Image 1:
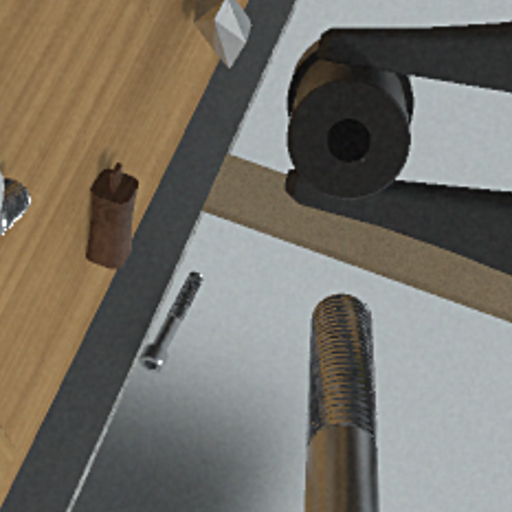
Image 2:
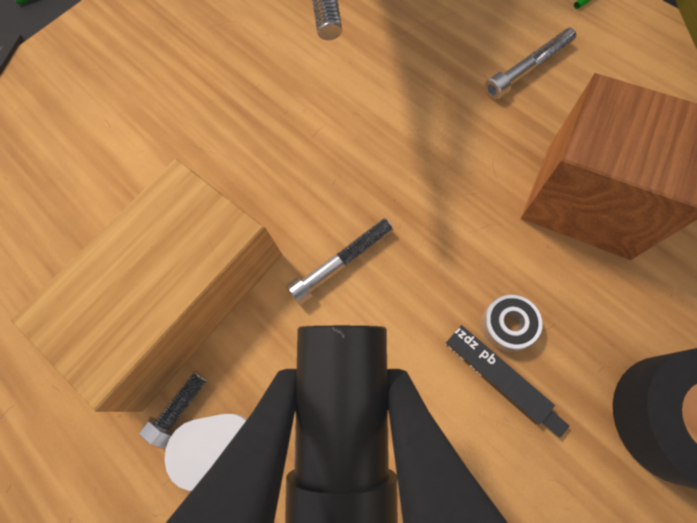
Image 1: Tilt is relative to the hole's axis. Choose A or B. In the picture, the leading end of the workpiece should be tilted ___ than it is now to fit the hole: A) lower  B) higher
A
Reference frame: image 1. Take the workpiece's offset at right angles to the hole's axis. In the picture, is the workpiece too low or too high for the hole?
It's too low in the picture.
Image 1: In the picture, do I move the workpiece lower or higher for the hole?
Move it higher in the picture.
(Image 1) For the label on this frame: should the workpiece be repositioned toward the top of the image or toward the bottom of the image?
Top
